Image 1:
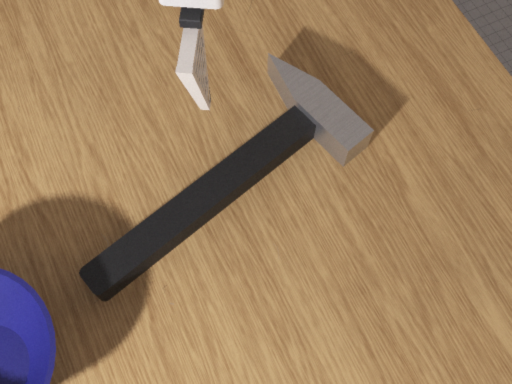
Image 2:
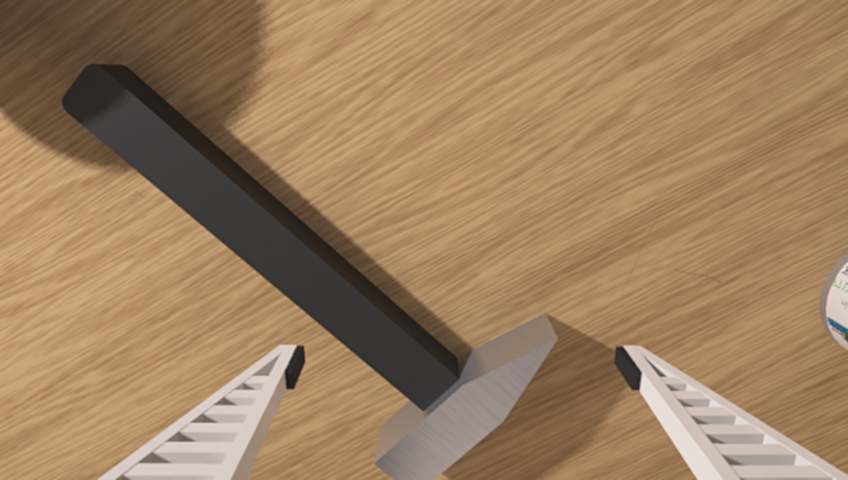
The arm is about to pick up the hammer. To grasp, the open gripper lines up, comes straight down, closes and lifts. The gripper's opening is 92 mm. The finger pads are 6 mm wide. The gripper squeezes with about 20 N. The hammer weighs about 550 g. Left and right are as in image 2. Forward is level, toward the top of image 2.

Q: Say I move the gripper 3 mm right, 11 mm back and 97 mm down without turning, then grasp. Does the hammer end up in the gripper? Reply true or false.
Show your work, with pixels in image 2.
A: Open fingertips: (357, 273) and (550, 273)
Their height above the table: 4 mm
Way in: a finger hits the hammer at (348, 282).
Answer: false

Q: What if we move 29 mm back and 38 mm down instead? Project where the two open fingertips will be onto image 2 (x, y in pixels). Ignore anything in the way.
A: (331, 372) and (573, 373)

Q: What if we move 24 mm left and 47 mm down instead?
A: (267, 292) and (509, 293)

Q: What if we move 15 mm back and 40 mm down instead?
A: (330, 337) and (575, 337)
